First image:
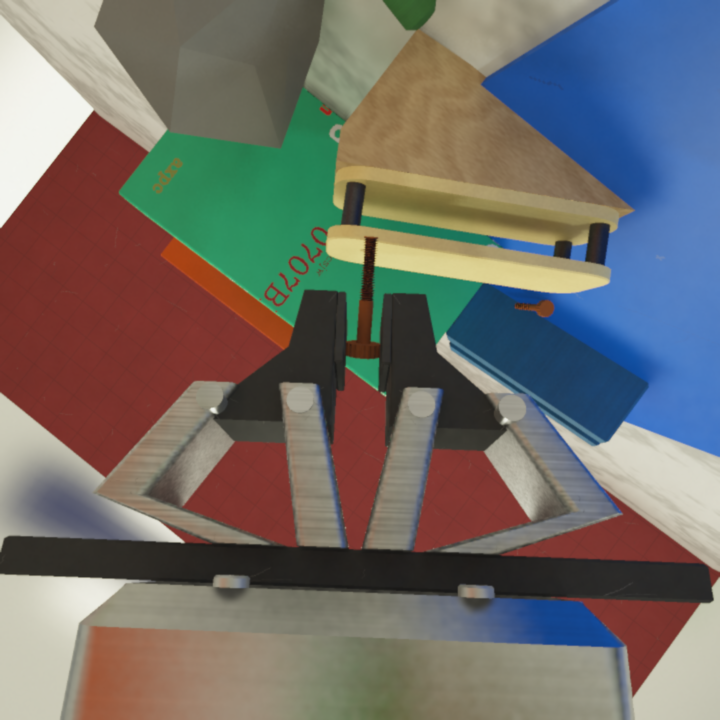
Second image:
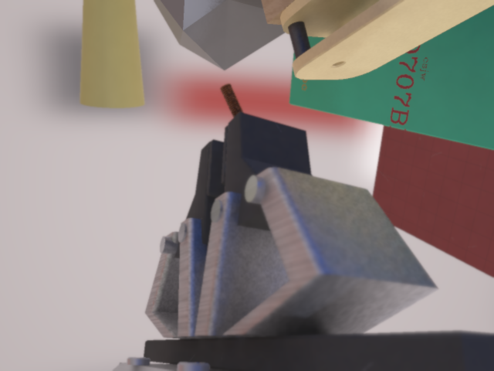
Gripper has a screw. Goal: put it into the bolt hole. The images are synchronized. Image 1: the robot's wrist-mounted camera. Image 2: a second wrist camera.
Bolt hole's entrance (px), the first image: (367,251)
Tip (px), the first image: (371,236)
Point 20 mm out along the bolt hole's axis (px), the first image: (357,325)
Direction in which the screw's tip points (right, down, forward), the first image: [0.07, -0.98, -0.19]
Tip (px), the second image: (225,86)
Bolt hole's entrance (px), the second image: (338,64)
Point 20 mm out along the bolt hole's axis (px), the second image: (356,130)
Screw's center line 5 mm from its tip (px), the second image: (233,104)
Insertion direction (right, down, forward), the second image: [-0.23, -0.97, 0.09]
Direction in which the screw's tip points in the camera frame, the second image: [-0.42, -0.91, 0.05]
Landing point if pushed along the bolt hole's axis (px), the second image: (220,65)
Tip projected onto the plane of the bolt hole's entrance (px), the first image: (375,210)
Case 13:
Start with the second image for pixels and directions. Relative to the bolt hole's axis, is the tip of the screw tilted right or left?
Left
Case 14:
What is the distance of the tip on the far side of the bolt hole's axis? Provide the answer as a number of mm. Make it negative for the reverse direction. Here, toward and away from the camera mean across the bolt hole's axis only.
-25.7
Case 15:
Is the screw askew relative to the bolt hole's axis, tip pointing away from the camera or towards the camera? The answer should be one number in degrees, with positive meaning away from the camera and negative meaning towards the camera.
-4
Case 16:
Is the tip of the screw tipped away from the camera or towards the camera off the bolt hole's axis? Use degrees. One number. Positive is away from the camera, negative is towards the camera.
-4
